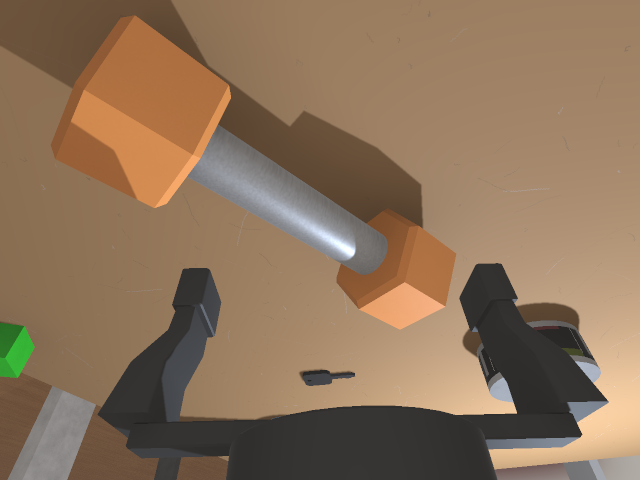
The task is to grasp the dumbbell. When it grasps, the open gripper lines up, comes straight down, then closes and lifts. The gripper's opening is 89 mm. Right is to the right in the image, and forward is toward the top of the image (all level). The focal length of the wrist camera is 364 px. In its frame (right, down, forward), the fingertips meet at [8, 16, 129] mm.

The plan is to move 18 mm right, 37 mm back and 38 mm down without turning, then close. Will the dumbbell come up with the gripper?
No

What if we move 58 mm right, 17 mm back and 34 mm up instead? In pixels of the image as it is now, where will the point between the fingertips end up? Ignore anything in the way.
[521, 394]

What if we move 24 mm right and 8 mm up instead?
[413, 301]

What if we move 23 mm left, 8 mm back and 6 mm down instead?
[279, 284]

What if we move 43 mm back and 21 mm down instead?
[335, 301]
